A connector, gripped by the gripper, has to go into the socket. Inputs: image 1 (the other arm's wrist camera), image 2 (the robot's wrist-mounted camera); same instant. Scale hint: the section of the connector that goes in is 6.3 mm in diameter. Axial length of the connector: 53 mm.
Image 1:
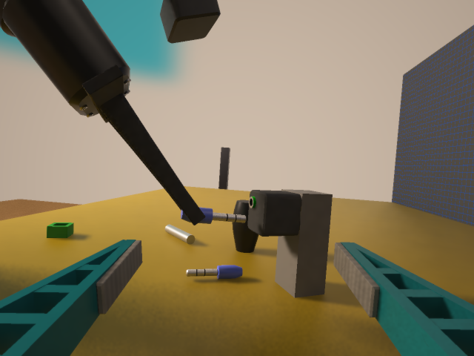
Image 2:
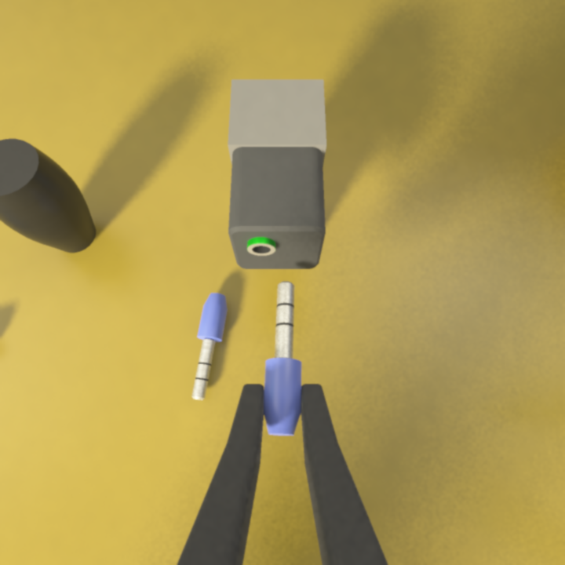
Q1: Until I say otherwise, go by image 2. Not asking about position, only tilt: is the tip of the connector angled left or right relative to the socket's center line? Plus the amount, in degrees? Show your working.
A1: Tip at (286, 283)
50 mm back along its center line: (281, 423)
If it were straight, that would be at (286, 424)
The difference has a component of 5.3 px left
At about 3.03 px/mm, that's 5.3 / 3.03 = 1.7 mm
Its back end leans asin(1.7 / 50) = 2° that way, so its tip points right
So: 2° right

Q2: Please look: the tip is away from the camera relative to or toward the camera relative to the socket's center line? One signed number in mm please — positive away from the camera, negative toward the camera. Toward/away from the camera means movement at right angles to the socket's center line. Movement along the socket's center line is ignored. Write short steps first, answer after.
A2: Image 2: tip at (286, 283), socket at (261, 249)
Image 1: tip at (245, 219), socket at (251, 202)
Let g be the gap along the axis, d the offset away from image 2's camera, and s the offset to the right in image 2
s ≈ 9.2 mm
In image 2 it looks 12.6 mm out along the axis: 0.91 g + 0.42 d - 0.02 s = 12.6
In image 1 it looks 14.1 mm across the axis (down is positive): 0.99 d + 0.16 s = 14.1
Solving: g = 8.2 mm, d = 12.8 mm
So: +12.8

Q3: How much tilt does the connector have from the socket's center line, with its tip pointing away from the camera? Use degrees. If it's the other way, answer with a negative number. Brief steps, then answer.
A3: If it were straight, the connector would be seen about 70° from end-on
It's seen about 65° from end-on
Its back end leans 70 - 65 = 5° toward the camera, so its tip points away from the camera
So: +5

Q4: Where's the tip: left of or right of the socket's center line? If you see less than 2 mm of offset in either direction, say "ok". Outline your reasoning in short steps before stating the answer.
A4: Tip at (286, 283), socket at (261, 249)
Gap along the axis ≈ 8.1 mm
Pushed straight in, it lands at (286, 264)
Its miss has a component of 24.8 px right
Scale that way ≈ 2.7 px/mm
Offset = 24.8 / 2.7 = 9.2 mm
So: right

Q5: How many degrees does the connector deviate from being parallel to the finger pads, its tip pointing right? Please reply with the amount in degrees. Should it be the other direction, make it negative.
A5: +2

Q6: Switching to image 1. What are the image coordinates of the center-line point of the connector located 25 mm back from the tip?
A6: (216, 216)

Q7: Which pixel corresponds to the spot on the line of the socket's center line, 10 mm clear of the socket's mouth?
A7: (240, 202)

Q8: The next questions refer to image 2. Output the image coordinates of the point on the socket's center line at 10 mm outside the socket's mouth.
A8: (260, 275)

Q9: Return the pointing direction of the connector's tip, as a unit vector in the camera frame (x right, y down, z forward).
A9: [0.03, -0.91, 0.42]

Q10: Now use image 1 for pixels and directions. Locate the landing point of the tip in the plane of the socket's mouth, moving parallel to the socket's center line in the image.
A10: (254, 219)

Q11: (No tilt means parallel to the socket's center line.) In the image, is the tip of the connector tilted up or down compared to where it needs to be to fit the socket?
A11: down

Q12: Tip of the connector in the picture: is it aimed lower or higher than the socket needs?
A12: lower

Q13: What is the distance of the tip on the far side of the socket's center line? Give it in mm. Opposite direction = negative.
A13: -6.6

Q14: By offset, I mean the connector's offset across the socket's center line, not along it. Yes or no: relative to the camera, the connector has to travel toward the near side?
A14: No
